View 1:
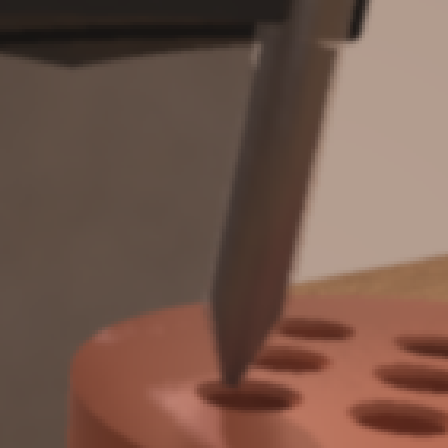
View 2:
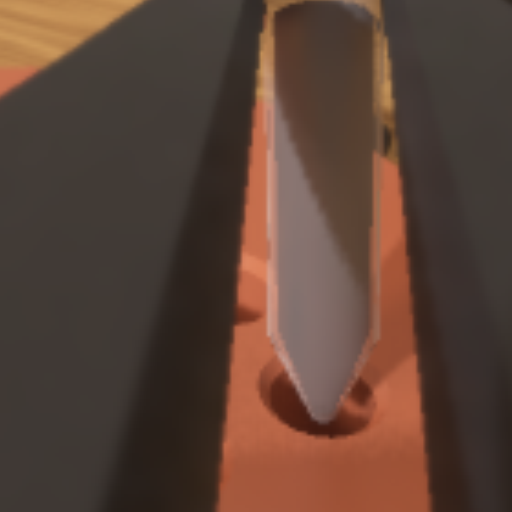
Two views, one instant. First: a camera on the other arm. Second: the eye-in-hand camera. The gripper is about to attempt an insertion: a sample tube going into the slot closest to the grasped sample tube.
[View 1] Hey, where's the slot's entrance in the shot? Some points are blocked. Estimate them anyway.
(248, 394)

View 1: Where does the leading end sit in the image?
(230, 384)

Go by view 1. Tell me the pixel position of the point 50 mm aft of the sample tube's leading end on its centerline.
(292, 79)

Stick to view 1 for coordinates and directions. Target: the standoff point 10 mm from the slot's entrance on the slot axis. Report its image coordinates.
(253, 335)

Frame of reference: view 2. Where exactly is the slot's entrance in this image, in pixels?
(324, 389)

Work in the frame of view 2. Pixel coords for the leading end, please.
(324, 413)

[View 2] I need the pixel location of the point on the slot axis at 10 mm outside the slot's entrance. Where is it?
(333, 328)

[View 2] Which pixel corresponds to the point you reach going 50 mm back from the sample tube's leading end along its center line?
(324, 63)

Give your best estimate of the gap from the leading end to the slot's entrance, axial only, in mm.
0.4 mm

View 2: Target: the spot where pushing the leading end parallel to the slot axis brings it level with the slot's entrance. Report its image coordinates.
(323, 415)

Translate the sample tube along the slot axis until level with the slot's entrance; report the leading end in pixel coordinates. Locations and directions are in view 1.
(230, 386)

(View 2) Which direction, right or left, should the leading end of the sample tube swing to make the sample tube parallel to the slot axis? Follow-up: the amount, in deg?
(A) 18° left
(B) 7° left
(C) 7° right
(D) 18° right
B

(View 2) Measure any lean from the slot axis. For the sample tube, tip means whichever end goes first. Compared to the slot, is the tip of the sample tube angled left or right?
Right.

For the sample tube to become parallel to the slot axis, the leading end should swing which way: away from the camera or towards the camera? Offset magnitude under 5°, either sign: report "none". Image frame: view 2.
none

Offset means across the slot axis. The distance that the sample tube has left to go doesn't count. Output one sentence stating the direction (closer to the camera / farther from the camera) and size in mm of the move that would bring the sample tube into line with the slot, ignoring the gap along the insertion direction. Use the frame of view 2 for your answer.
Move it 5.0 mm farther from the camera.

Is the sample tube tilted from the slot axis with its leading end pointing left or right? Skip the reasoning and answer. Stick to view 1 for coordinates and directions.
left

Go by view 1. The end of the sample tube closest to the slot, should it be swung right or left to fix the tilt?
It should be swung right.
